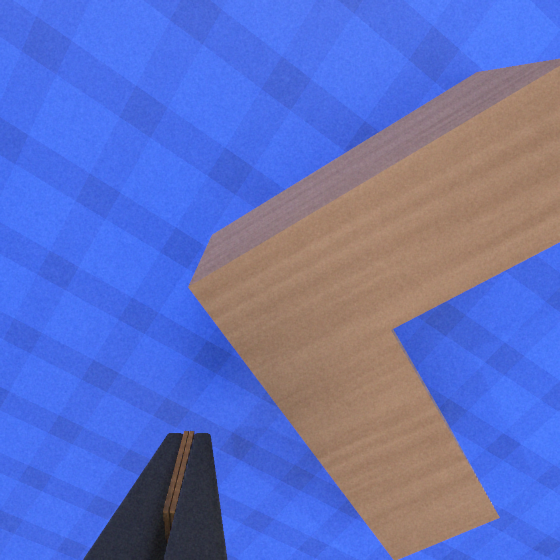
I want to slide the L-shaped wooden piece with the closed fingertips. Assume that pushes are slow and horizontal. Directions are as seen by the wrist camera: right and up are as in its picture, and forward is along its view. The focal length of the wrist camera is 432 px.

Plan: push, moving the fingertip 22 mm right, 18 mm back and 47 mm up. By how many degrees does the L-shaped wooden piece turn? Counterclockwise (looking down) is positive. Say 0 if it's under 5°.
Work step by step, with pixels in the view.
The push goes from (190, 447) to (274, 268).
In the view, it goes mostly up.
The center of mass is at (376, 315).
The push's line passes left of the center of mass.
Pushing up, left of the center of mass, turns it clockwise.
Answer: -22

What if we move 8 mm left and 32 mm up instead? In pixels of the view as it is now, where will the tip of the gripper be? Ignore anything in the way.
(159, 326)
